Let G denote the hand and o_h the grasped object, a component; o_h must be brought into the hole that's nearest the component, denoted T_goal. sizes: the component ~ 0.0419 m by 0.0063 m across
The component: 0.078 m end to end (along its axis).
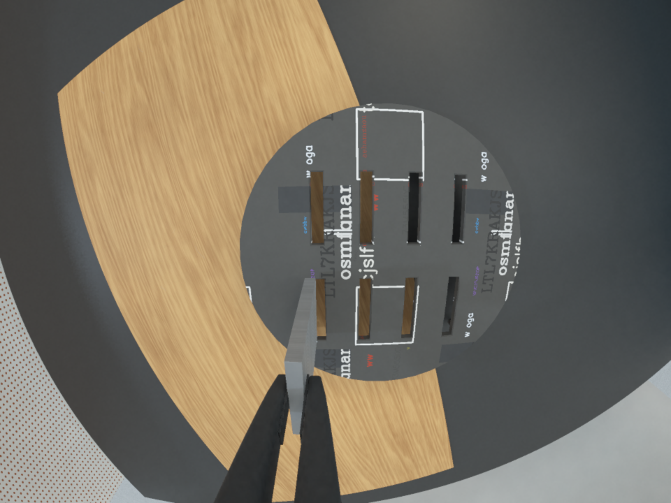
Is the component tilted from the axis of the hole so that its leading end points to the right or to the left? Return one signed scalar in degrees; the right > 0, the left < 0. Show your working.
Leading end at (311, 309)
50 mm back along its center line: (303, 360)
If it were straight, that would be at (302, 354)
The difference has a component of 1.5 px to the right
At about 2.18 px/mm, that's 1.5 / 2.18 = 0.7 mm
Its back end leans asin(0.7 / 50) = 1° that way, so its leading end points to the left
Answer: -1

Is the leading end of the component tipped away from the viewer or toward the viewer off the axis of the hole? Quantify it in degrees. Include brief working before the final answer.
If it were straight, the component would be seen about 25° from end-on
It's seen about 29° from end-on
Its back end leans 29 - 25 = 4° away from the viewer, so its leading end points toward the viewer
Answer: 4° toward

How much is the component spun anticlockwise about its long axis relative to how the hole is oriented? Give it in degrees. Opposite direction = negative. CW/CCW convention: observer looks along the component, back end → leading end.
-1

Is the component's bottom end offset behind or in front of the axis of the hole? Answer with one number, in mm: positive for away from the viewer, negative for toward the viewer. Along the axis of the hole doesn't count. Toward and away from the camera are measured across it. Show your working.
Leading end at (311, 309), hole at (319, 311)
Gap along the axis ≈ 7.0 mm
Pushed straight in, it lands at (312, 305)
Its miss has a component of 4.8 px toward the viewer
Scale that way ≈ 1.43 px/mm
Offset = 4.8 / 1.43 = 3.4 mm
Answer: -3.4

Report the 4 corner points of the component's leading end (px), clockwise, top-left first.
(304, 277), (315, 278), (317, 338), (307, 338)

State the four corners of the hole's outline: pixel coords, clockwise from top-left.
(312, 279), (324, 279), (326, 340), (314, 340)
